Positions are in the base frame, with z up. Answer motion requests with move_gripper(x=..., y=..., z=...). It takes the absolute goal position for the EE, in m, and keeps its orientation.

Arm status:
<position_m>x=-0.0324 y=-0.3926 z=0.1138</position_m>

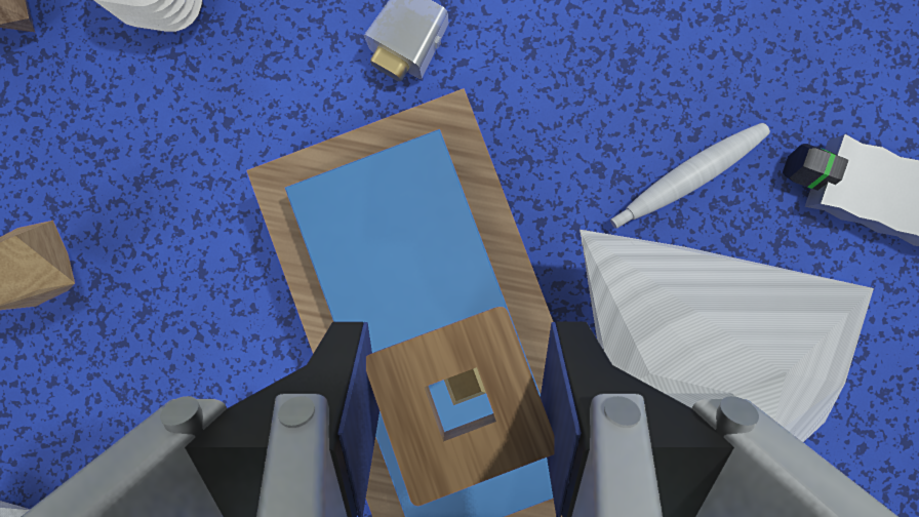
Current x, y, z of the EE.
x=-0.0324 y=-0.3926 z=0.1138
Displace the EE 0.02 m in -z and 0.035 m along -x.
move_gripper(x=-0.0674, y=-0.3926, z=0.0938)
